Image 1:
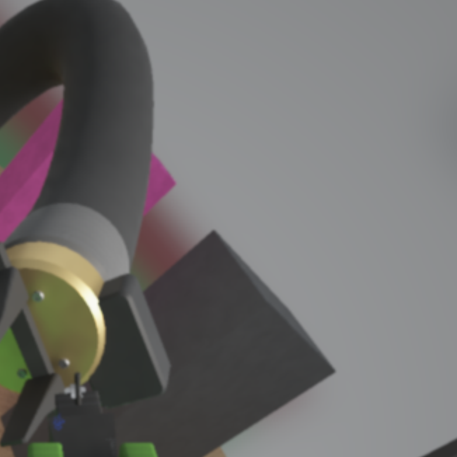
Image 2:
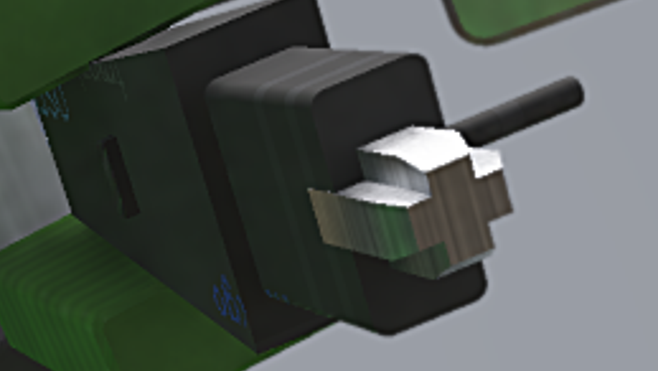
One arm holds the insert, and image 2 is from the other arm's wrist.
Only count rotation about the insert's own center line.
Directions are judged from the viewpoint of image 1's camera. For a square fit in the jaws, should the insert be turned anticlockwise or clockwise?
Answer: Clockwise

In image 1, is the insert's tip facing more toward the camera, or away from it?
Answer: Away

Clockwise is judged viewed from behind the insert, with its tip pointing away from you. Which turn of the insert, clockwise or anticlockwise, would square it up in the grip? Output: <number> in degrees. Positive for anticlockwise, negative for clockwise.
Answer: -5
